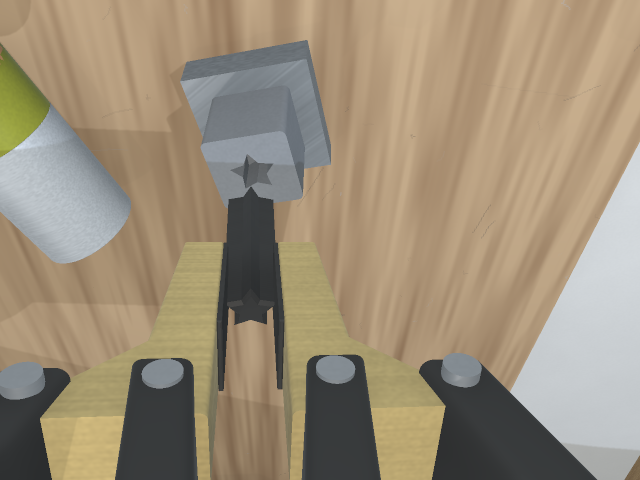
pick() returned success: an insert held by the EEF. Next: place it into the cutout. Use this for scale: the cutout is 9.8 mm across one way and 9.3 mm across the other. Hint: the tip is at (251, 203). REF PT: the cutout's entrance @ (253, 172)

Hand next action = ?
Swing the insert's tail end 4° left and 7° farther from the camera, pivoting on its tip. Twist it 16° counterclockwise, as seen from its tail end. Move the insert 0.7 mm closer to the camera. Then guide it straight in.
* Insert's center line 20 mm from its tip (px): (250, 267)
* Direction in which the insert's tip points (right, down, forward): [-0.09, -0.63, 0.77]
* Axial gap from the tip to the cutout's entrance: 9.3 mm
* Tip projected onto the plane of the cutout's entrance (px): (254, 175)
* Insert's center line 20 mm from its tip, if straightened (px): (241, 276)
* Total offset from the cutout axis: 0.8 mm
